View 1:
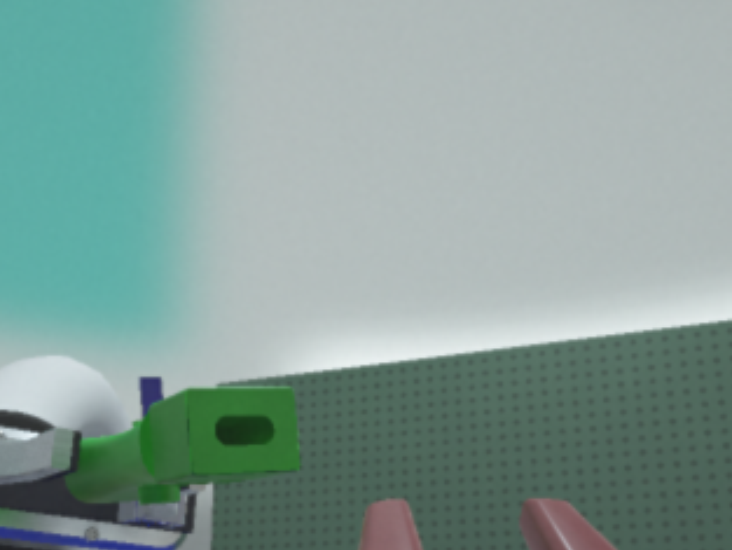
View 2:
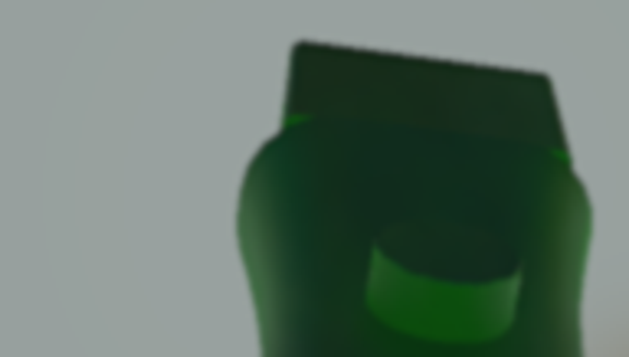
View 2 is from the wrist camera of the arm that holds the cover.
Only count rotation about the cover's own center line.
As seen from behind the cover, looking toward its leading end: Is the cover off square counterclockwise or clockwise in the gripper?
Clockwise
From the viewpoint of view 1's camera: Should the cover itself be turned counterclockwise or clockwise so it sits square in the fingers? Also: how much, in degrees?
11° clockwise
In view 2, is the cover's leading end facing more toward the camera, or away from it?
Away
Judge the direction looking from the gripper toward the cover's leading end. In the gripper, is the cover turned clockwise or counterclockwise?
Clockwise
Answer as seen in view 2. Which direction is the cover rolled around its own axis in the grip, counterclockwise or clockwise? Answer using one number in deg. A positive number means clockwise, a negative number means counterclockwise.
11
